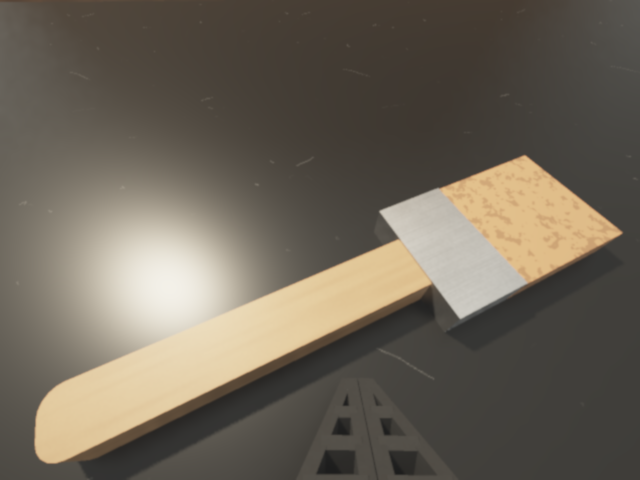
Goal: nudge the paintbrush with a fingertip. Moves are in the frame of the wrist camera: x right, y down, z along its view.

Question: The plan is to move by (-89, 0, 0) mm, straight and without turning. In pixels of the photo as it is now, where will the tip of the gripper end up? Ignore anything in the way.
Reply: (33, 389)

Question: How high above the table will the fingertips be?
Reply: 5 mm

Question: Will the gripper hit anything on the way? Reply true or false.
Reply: true

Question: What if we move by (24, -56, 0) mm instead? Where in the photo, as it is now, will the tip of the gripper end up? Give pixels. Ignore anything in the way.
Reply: (443, 184)

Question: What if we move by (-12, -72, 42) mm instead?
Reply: (316, 166)
